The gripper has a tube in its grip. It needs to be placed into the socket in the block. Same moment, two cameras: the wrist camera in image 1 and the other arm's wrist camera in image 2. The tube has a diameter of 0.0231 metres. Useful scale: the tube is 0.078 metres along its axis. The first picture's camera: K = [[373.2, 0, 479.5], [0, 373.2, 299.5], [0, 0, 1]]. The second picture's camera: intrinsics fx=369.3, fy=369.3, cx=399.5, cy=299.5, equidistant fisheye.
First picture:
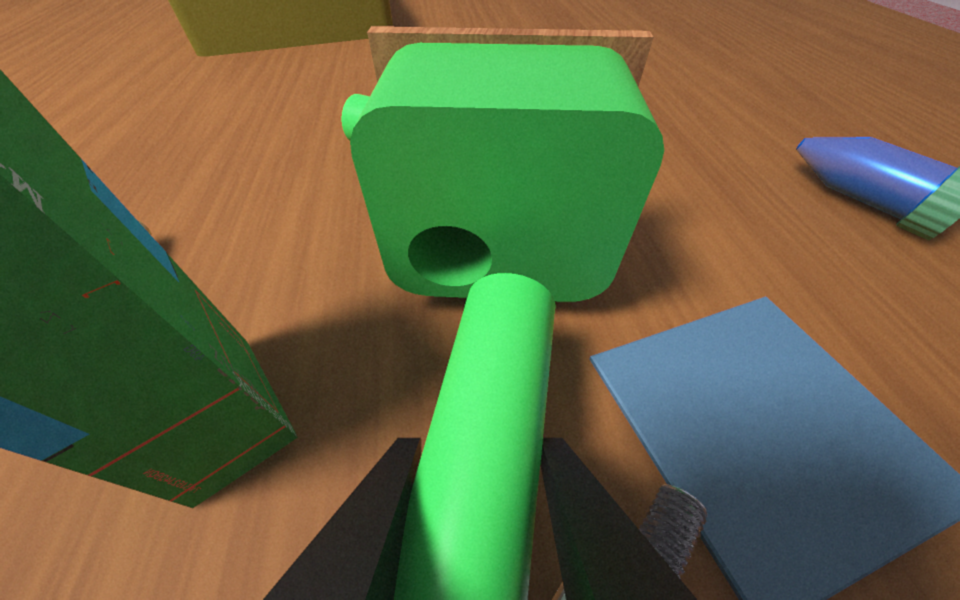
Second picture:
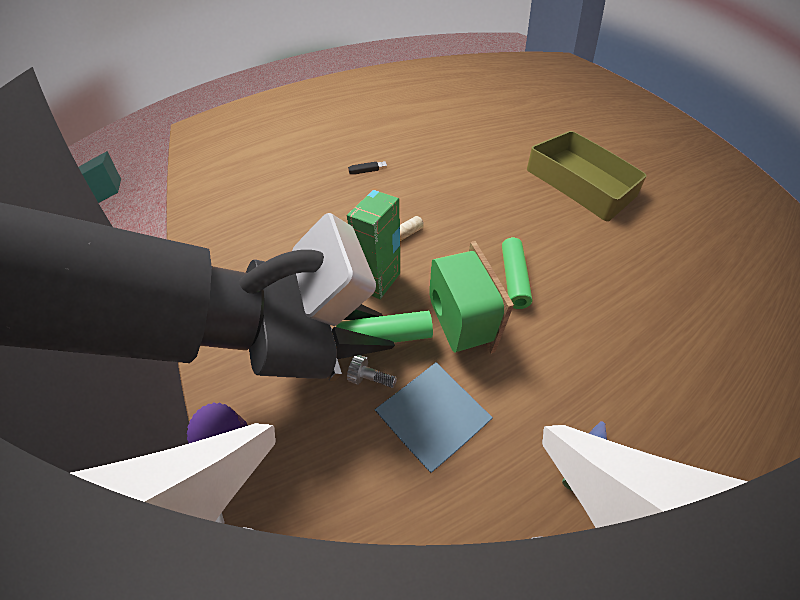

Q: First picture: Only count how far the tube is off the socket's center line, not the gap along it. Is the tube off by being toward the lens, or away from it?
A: Away from the lens, 2.5 mm.

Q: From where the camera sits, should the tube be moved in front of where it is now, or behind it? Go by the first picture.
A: in front

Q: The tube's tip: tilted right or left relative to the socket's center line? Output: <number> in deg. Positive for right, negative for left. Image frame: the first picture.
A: +8

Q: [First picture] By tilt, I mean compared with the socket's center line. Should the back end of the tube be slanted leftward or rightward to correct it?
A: It should be slanted rightward.
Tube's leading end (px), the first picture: (511, 303)
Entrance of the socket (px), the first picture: (449, 258)
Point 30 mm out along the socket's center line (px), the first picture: (436, 350)
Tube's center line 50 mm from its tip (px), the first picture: (470, 514)
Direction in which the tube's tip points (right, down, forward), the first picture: [0.20, -0.76, 0.62]
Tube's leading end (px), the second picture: (430, 324)
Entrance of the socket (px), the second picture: (437, 302)
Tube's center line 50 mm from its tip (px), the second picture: (371, 331)
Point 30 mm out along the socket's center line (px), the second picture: (404, 310)
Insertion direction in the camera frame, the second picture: [0.96, -0.24, 0.17]
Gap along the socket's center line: 12.6 mm
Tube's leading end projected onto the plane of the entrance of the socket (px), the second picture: (443, 320)
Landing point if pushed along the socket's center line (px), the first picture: (511, 269)

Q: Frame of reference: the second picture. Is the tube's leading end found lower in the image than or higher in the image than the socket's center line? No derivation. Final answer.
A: Lower

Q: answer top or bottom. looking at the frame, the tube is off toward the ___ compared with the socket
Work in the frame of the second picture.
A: bottom
